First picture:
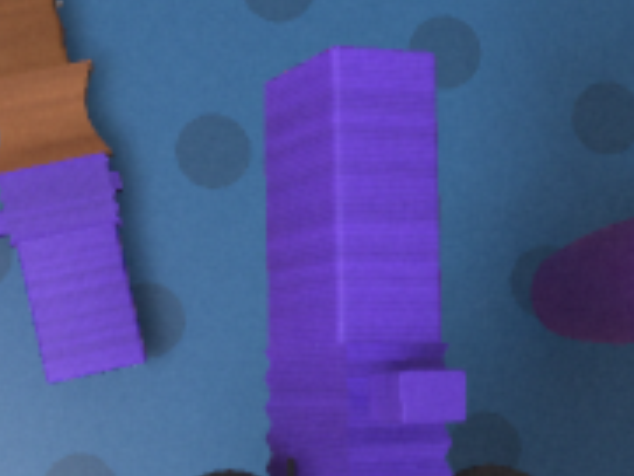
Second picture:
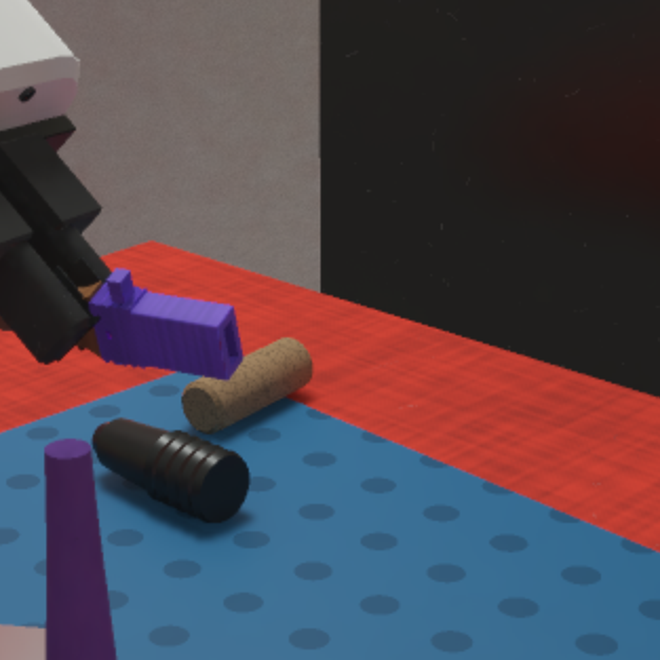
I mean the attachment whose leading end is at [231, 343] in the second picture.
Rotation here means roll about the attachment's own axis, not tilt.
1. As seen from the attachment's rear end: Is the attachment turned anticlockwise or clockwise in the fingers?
clockwise
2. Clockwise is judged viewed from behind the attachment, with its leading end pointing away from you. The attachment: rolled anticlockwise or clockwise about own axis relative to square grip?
clockwise
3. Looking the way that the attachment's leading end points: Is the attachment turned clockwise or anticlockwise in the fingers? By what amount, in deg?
clockwise, 23.4 degrees
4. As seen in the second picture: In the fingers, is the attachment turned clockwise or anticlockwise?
anticlockwise
